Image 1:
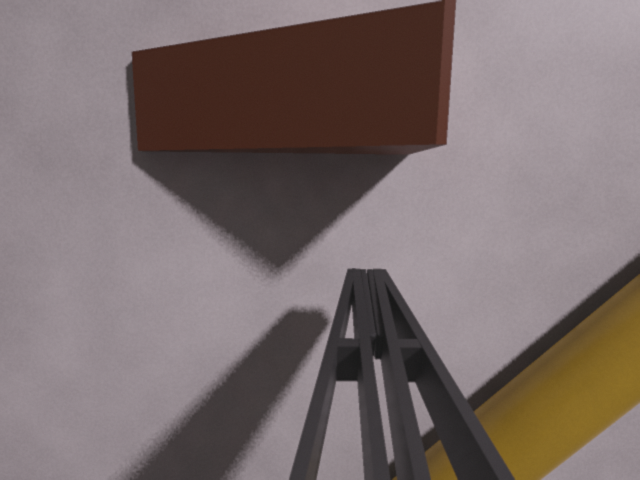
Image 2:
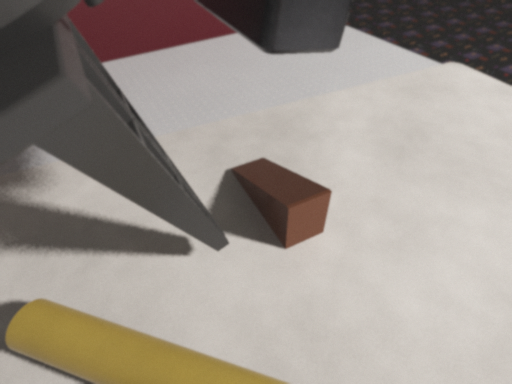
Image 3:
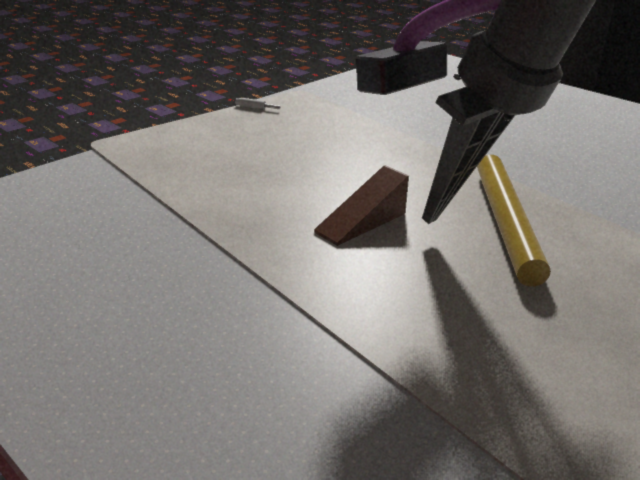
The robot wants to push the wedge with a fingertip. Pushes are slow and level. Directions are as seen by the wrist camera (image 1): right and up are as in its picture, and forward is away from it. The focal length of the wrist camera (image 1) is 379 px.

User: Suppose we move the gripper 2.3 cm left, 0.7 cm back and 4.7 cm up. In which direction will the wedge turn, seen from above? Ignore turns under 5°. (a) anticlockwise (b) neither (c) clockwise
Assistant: c

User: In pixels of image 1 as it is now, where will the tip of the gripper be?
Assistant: (270, 83)

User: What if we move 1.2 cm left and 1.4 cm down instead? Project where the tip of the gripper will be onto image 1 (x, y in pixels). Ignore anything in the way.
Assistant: (318, 337)

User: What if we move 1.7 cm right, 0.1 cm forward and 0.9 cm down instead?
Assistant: (433, 314)

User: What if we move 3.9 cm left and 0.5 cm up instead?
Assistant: (213, 261)
